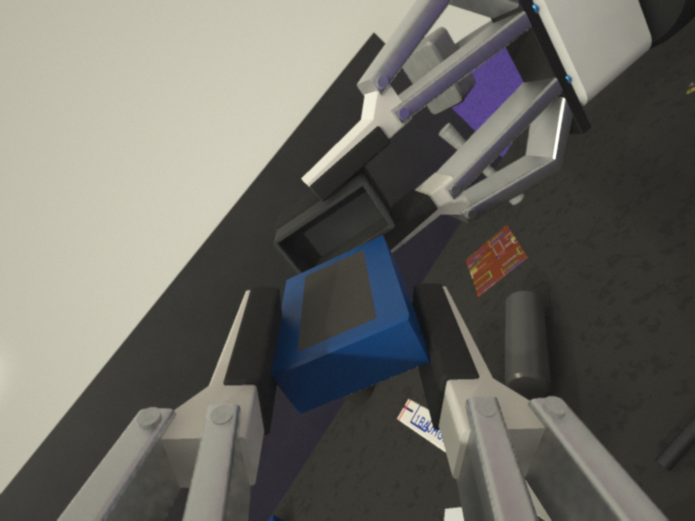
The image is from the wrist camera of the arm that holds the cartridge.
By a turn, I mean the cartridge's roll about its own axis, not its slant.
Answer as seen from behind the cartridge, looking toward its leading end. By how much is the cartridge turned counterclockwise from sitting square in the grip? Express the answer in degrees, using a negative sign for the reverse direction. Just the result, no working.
26

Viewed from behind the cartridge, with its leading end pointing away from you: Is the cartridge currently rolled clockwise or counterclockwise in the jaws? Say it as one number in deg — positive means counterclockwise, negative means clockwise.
26

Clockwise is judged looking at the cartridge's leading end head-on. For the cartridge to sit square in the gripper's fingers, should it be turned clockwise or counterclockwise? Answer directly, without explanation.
Counterclockwise
